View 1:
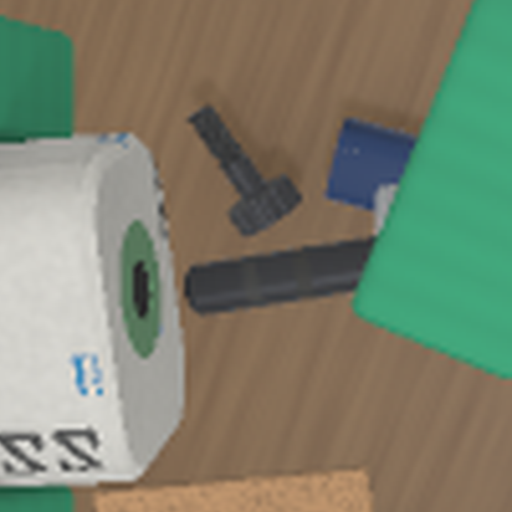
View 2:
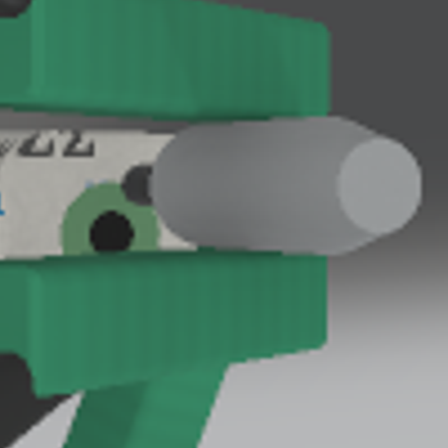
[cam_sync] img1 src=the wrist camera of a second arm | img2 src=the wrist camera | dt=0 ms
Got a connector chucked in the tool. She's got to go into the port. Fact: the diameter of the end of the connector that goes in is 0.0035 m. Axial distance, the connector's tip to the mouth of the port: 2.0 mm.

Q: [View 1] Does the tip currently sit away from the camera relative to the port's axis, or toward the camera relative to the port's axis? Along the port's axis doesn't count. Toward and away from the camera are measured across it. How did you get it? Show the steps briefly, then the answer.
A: View 1: tip at (189, 291), port at (140, 289)
View 2: tip at (139, 185), port at (111, 234)
Let g be the gap along the axis, d the offset away from view 1's camera, and s the offset downward in view 1
s ≈ 0.3 mm
In view 1 it looks 3.2 mm out along the axis: 0.96 g + 0.28 d = 3.2
In view 2 it looks -4.3 mm across the axis (down is positive): -0.98 d + 0.19 s = -4.3
Solving: g = 2.0 mm, d = 4.4 mm
So: away
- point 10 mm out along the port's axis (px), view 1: (292, 280)
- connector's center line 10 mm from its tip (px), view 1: (334, 268)
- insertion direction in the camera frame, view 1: [-0.99, 0.05, 0.10]
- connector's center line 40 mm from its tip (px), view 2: (377, 185)
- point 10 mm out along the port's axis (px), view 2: (171, 237)
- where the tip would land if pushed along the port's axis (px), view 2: (127, 184)
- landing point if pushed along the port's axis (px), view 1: (160, 293)
